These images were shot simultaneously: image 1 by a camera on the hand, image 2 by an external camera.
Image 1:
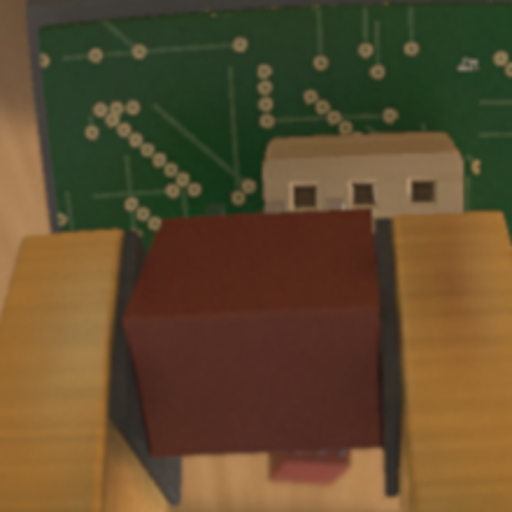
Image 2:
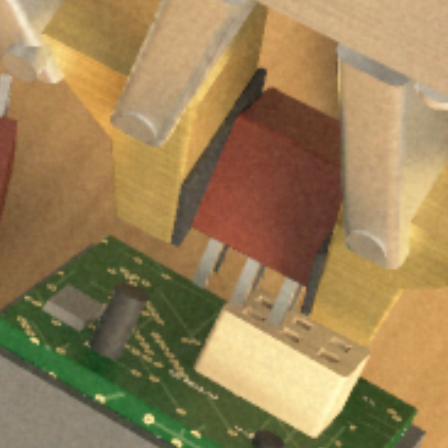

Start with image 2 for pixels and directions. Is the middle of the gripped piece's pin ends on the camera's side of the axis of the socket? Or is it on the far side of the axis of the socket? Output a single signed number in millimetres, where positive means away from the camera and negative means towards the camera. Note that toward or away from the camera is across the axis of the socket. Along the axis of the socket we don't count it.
+0.5
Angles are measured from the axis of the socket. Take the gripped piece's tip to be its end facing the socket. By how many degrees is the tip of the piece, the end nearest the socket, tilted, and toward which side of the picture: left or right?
2.4° to the right
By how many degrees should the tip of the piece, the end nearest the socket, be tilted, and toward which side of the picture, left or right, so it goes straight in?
2.4° to the left
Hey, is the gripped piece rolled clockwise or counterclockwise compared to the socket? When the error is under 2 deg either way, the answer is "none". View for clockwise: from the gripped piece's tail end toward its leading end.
none
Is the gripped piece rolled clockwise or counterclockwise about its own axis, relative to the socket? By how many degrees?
Counterclockwise, 0.6 deg
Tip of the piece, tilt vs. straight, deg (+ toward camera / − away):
-6.5°
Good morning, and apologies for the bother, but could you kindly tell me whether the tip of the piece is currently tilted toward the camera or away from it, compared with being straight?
Away
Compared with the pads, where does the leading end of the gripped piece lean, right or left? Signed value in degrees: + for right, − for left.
0.0
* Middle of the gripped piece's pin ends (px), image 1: x=277, y=235
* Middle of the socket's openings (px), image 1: x=364, y=222
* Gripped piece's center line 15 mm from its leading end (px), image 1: x=265, y=321
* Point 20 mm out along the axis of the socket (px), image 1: x=377, y=308
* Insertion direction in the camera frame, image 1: [-0.08, -0.41, 0.91]
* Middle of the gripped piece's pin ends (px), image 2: x=243, y=295
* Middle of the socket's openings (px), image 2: x=297, y=329
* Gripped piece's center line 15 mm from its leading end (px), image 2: x=288, y=192
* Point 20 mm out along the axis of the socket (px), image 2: x=369, y=188
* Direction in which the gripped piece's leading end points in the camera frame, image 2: [-0.30, 0.81, 0.50]
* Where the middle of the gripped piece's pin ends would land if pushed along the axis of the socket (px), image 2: x=241, y=299
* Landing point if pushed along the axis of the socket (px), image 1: x=277, y=233
